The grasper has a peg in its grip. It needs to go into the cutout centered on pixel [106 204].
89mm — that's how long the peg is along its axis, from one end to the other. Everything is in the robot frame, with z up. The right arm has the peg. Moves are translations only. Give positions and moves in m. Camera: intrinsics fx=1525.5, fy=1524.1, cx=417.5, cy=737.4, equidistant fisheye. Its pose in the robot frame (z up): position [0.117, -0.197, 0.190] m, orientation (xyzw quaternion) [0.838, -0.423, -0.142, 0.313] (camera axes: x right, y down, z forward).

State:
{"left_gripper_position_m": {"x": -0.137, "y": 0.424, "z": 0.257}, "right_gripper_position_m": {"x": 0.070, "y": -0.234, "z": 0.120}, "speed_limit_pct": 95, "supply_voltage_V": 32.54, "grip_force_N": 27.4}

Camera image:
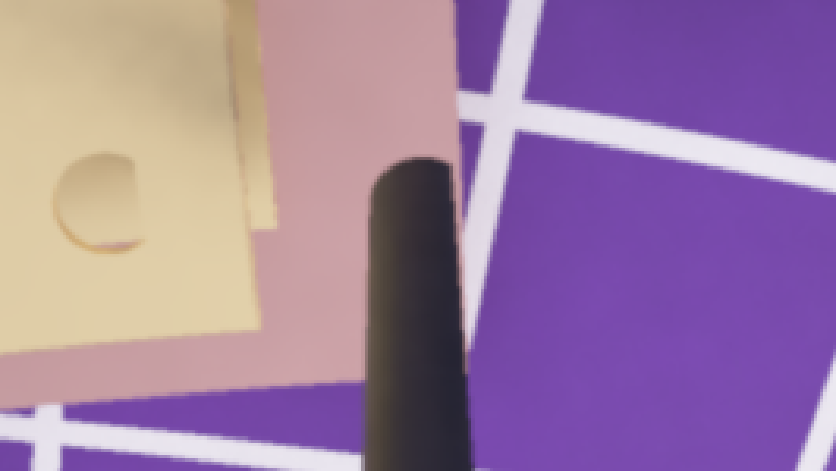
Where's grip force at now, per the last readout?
27.4 N
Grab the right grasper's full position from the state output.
{"x": 0.070, "y": -0.234, "z": 0.120}
